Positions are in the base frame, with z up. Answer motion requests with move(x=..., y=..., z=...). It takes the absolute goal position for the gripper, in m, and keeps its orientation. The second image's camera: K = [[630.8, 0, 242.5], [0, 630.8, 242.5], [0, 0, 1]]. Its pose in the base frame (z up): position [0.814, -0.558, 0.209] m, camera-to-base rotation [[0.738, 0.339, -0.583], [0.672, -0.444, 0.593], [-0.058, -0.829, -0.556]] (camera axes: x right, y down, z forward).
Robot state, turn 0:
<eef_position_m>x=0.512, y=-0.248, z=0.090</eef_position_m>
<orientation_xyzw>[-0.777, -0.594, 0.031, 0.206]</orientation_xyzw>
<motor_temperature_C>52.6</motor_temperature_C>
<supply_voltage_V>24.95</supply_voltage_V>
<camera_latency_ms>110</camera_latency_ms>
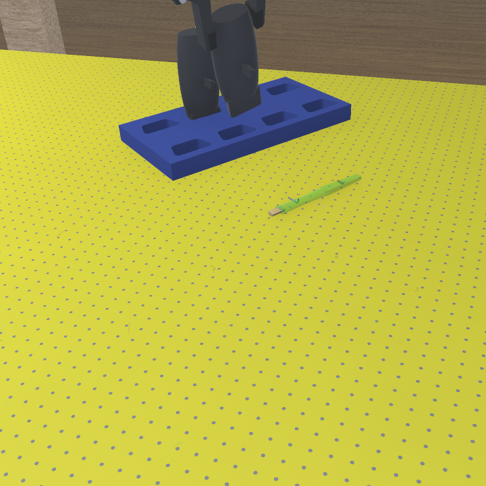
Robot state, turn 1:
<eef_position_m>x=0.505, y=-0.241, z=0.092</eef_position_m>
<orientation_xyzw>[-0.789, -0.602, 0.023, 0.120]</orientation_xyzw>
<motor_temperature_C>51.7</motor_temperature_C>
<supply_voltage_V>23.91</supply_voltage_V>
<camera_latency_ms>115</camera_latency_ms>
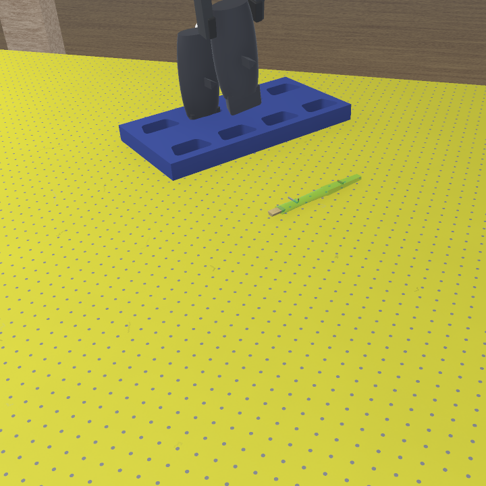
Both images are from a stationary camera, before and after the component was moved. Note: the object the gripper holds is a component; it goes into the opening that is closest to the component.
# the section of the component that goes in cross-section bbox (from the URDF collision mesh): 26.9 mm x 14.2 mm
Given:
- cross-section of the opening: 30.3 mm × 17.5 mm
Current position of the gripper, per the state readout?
x=0.505, y=-0.241, z=0.092

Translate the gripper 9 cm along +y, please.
move(x=0.505, y=-0.151, z=0.092)

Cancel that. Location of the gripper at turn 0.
x=0.512, y=-0.248, z=0.090
